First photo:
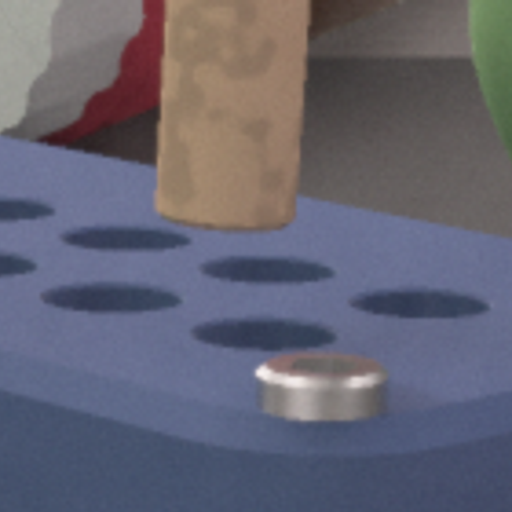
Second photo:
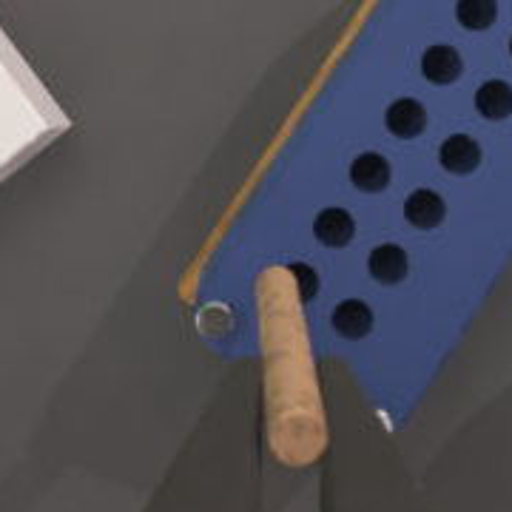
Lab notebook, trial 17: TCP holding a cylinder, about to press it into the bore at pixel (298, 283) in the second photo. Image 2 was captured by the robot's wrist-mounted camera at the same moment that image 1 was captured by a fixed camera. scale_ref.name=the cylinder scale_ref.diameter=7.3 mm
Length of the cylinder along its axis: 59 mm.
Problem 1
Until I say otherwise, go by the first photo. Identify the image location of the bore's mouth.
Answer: (265, 333)
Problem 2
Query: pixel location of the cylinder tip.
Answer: (224, 221)
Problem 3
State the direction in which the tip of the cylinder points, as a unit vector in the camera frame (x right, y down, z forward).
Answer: [-0.07, 0.94, 0.33]
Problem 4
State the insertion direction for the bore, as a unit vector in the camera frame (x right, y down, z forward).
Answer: [-0.02, 0.94, 0.35]
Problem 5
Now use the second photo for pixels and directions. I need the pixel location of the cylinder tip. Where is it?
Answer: (276, 286)
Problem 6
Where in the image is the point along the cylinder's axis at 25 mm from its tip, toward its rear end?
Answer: (283, 337)
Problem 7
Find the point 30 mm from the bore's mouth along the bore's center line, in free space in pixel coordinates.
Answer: (304, 335)
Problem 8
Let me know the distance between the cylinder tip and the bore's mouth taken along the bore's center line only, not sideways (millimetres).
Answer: 7
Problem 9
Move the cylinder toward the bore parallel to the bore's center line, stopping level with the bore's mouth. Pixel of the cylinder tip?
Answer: (275, 276)
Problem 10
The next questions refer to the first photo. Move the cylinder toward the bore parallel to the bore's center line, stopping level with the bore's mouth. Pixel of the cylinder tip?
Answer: (223, 348)
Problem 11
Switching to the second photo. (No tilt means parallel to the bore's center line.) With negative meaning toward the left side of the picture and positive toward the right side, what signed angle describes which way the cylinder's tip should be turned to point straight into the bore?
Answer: +2°
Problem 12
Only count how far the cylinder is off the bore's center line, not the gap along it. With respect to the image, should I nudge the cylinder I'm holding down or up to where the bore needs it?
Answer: down
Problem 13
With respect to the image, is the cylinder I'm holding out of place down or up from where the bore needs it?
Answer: up
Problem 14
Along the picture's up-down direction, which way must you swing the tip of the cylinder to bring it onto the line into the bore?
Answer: Downward
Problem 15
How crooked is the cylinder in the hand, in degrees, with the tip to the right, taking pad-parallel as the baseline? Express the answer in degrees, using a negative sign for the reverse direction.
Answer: -3
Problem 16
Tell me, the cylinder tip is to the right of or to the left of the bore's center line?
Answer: left
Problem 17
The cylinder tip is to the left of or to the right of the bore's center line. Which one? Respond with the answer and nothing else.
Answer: left
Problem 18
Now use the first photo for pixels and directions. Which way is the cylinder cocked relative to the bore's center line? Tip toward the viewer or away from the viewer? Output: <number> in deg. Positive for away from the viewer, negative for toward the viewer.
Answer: -1
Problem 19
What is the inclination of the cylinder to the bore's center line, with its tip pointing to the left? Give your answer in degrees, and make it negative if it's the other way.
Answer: 3
